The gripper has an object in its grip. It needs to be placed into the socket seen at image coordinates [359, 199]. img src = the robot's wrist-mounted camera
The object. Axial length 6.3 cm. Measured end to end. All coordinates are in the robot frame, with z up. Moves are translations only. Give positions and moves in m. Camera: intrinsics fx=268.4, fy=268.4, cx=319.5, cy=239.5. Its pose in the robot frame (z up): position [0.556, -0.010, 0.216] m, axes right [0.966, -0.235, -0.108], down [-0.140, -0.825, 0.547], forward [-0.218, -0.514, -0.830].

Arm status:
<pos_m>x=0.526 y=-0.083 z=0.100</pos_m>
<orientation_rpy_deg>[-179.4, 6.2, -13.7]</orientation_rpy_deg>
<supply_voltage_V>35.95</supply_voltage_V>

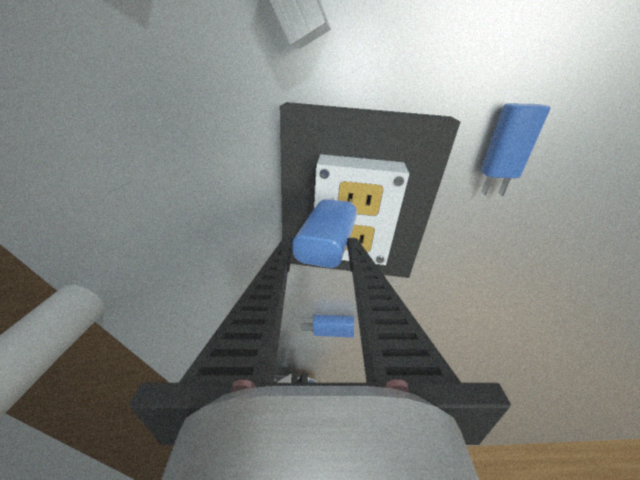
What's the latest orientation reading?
[-179.4, 6.2, -13.7]
